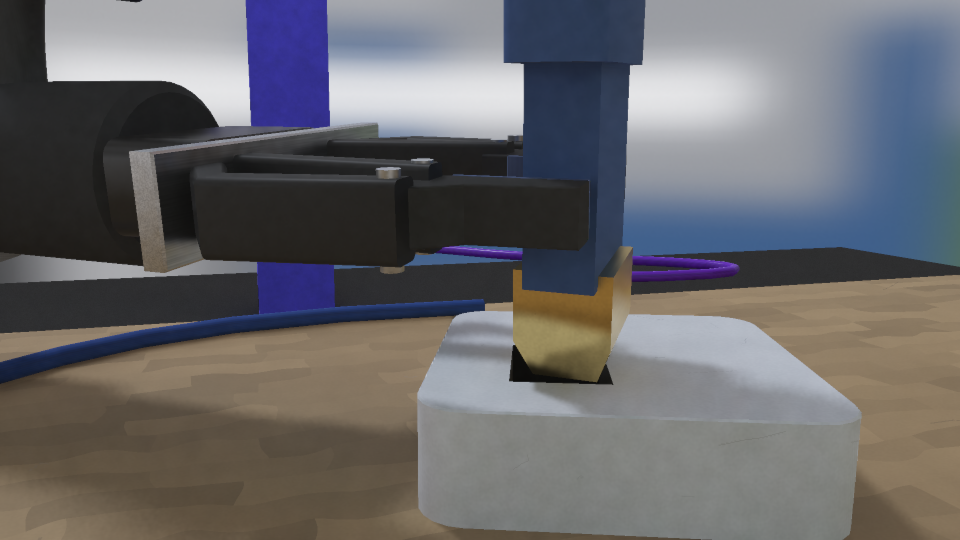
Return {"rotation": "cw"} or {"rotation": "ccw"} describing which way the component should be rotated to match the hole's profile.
{"rotation": "ccw"}

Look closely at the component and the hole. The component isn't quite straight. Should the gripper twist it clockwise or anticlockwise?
anticlockwise

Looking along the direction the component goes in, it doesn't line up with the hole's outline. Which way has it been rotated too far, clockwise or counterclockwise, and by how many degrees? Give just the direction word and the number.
clockwise 15.1

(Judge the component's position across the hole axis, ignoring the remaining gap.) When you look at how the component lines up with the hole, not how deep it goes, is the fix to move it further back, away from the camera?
Yes

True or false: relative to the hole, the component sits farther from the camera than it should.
False

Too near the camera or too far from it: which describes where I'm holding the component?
Too near the camera.

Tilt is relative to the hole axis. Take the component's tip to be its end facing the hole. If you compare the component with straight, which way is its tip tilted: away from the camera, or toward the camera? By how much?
Away from the camera, 5.5 degrees

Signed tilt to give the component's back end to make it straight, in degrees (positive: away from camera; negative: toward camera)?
+5.5°

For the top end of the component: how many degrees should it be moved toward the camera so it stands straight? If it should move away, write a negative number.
-5.5°

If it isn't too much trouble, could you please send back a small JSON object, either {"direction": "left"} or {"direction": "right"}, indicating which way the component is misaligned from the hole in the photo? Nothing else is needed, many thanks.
{"direction": "right"}

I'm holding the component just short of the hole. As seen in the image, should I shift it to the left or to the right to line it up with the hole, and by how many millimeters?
To the left, 4 mm
